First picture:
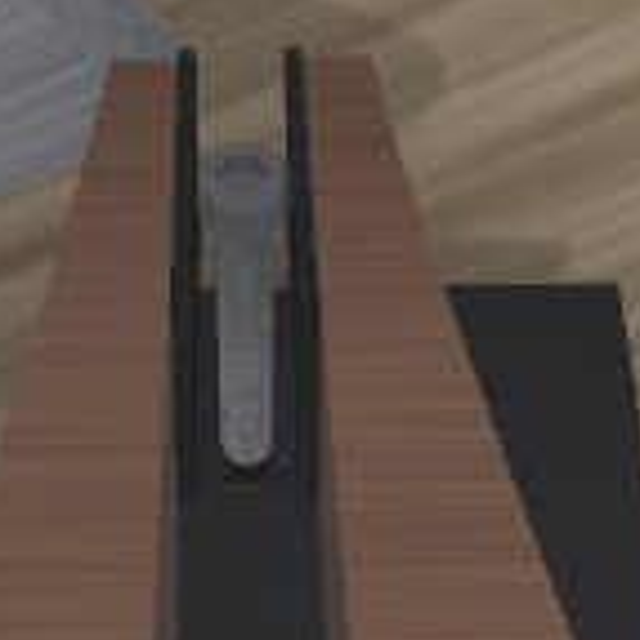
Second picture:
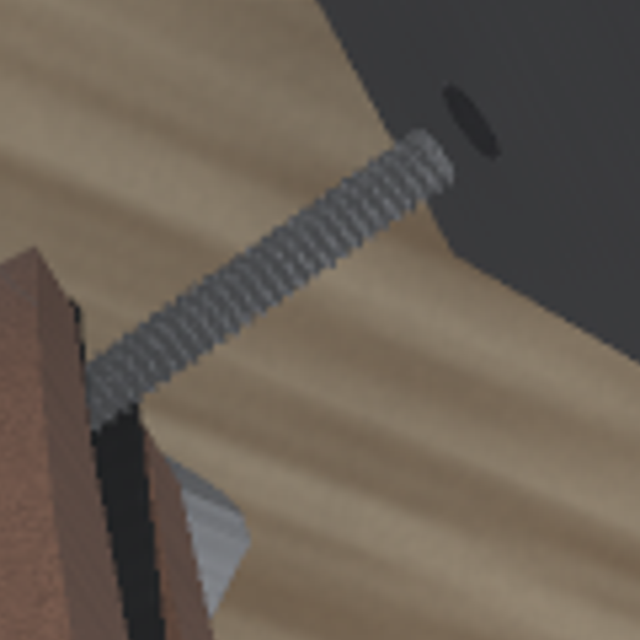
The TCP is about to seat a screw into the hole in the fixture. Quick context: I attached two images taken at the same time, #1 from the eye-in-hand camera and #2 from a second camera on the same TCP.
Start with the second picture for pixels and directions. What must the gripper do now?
It's lined up and straight, so push it straight in.

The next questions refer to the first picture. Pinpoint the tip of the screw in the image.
x=247, y=445

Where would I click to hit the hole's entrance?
x=248, y=459

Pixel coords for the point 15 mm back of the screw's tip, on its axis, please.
x=244, y=287

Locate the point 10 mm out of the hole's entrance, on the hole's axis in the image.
x=246, y=359

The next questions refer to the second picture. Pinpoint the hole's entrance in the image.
x=471, y=122

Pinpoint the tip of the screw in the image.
x=435, y=154

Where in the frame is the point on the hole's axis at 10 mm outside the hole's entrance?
x=286, y=251

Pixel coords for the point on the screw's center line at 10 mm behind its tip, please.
x=250, y=284

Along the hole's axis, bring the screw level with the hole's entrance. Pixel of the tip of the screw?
x=476, y=125

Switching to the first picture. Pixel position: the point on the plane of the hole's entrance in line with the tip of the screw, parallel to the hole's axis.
x=247, y=466
